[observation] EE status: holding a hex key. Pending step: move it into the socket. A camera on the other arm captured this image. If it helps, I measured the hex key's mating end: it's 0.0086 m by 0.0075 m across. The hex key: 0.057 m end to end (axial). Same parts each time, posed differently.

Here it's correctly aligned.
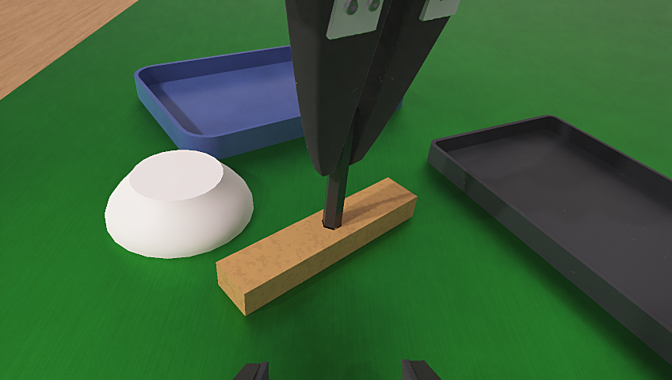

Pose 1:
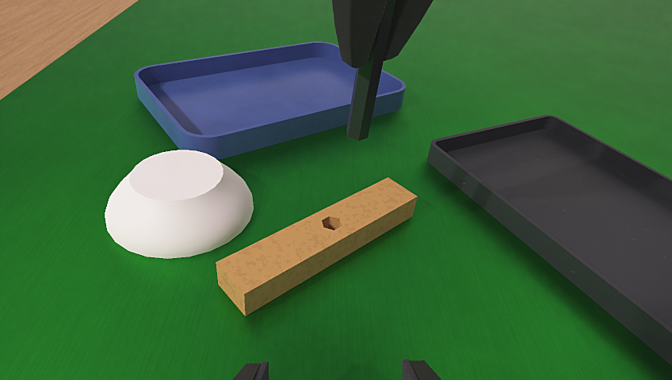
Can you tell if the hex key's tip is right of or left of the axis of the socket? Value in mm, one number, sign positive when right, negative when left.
+5.6
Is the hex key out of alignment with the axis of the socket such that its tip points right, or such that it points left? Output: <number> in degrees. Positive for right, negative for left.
-1.9
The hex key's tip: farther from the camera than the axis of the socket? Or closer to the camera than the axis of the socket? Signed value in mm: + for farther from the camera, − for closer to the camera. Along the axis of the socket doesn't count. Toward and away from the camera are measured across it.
-2.0
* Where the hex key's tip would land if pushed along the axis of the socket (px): (344, 227)
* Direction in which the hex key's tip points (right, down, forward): [-0.12, 0.73, 0.68]

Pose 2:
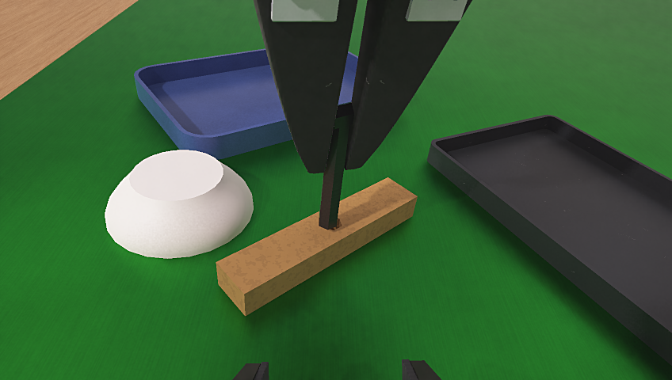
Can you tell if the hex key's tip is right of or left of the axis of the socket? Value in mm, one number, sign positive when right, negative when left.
-1.9
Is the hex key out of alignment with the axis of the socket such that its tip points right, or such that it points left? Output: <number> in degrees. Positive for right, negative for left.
-0.3
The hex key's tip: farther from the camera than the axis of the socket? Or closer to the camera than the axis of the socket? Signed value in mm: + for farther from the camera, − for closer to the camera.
-4.3
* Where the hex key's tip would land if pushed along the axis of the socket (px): (326, 229)
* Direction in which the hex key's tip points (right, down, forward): [-0.09, 0.76, 0.64]

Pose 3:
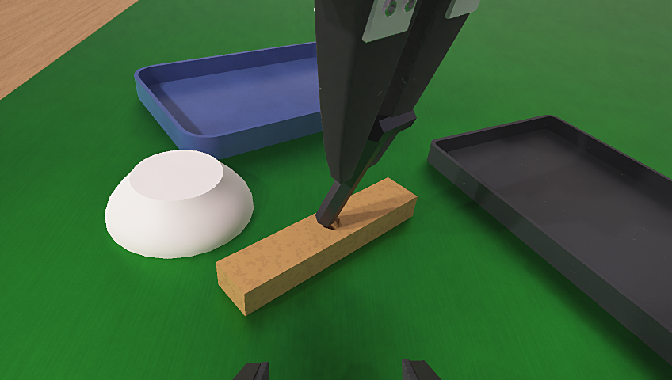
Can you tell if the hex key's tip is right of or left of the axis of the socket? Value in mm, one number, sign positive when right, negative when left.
-3.6
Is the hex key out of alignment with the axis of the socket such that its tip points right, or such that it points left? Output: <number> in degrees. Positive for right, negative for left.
-18.0
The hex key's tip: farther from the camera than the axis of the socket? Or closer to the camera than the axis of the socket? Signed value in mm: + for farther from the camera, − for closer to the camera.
-3.3
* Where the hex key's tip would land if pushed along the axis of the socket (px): (323, 227)
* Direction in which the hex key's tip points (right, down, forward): [-0.39, 0.65, 0.65]

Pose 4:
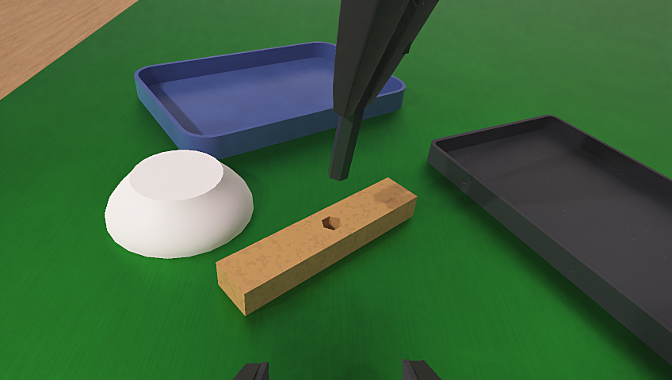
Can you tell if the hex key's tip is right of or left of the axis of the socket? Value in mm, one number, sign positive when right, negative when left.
+0.1
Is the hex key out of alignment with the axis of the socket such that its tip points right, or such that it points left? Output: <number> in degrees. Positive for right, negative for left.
-5.2
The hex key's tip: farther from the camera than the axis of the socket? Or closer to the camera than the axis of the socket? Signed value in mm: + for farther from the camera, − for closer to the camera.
-0.3
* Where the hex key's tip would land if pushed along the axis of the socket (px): (331, 223)
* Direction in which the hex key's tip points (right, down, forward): [-0.18, 0.80, 0.57]

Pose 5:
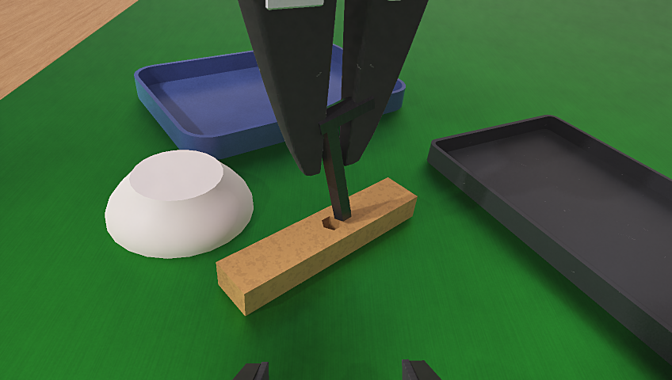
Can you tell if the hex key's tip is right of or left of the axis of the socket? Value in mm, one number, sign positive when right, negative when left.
+4.4
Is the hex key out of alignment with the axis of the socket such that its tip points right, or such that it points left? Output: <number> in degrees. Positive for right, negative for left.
+11.4
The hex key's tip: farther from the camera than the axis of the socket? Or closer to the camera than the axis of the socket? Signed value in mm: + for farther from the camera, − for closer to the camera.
+3.0
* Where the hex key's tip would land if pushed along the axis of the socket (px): (342, 219)
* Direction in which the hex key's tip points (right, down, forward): [0.12, 0.67, 0.73]

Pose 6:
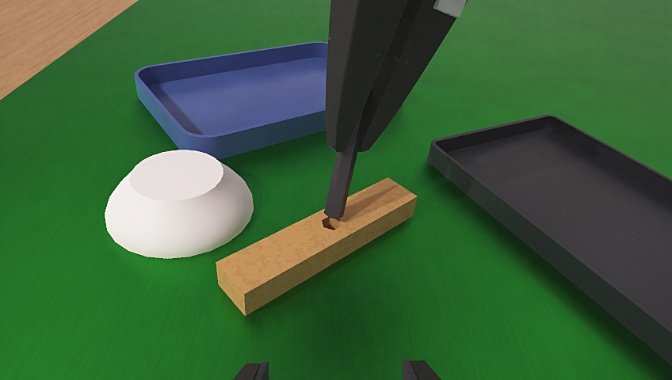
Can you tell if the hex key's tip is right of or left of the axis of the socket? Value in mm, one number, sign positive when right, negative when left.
+0.3
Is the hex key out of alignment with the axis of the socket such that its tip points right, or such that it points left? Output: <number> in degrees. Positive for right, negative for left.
-5.5
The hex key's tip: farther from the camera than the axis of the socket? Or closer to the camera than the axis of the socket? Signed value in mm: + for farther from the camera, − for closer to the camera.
+1.8
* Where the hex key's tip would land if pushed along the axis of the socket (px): (332, 220)
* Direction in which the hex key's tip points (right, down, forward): [-0.20, 0.94, 0.29]

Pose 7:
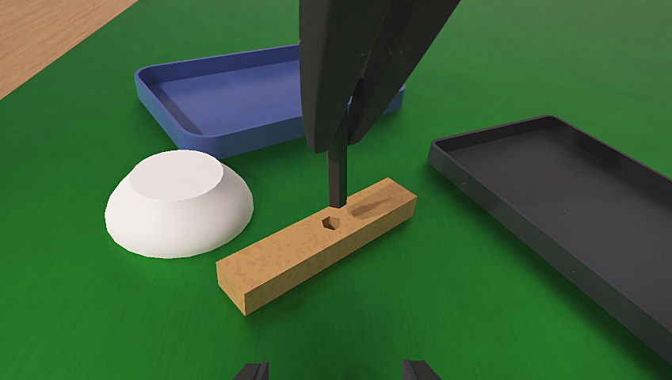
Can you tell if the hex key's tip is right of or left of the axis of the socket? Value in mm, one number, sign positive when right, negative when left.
+1.3
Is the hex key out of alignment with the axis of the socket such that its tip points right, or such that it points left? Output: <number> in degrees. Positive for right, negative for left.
+5.6
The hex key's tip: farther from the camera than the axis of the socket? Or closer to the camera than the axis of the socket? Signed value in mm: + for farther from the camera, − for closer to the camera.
+1.3
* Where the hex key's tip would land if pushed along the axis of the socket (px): (334, 221)
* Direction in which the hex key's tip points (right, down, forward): [0.01, 0.76, 0.65]
